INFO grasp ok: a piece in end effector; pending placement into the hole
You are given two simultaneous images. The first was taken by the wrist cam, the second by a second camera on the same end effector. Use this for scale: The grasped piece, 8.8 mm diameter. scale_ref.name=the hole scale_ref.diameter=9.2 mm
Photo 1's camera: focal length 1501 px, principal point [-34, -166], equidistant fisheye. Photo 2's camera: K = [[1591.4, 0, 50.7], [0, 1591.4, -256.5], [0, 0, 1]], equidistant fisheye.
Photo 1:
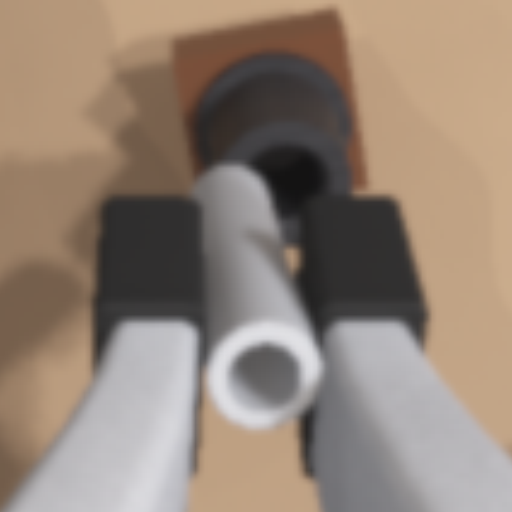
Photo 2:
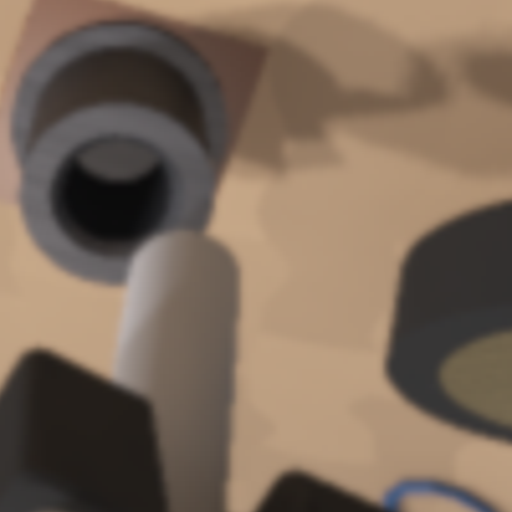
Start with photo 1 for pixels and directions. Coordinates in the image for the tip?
[228, 203]
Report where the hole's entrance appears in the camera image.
[284, 187]
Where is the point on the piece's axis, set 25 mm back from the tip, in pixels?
[242, 267]
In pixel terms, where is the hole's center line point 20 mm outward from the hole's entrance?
[298, 264]
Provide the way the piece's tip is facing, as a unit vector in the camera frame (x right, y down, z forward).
[0.12, 0.00, 0.99]
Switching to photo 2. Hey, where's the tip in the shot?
[185, 277]
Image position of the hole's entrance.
[117, 197]
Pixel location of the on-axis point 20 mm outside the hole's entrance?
[114, 299]
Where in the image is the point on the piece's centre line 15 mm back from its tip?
[172, 390]
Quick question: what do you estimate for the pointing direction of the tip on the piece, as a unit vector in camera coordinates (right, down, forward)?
[0.14, -0.24, 0.96]
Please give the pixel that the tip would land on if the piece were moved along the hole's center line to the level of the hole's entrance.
[183, 244]
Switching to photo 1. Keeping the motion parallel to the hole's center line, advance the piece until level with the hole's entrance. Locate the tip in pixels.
[226, 179]
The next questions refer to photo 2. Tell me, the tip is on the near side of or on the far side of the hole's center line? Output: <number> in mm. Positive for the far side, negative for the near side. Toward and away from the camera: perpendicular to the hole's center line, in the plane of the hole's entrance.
4.4
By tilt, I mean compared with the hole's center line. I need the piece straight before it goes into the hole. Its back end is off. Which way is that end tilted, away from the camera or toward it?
Away from the camera.
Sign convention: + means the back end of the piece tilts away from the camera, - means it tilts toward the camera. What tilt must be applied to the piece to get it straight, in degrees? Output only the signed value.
-9
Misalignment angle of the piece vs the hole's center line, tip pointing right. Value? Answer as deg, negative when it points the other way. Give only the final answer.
5
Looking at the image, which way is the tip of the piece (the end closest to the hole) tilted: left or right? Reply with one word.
right
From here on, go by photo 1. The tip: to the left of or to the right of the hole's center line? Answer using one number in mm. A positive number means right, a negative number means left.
-6.6
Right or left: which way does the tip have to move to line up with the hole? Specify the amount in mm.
6.6 mm right
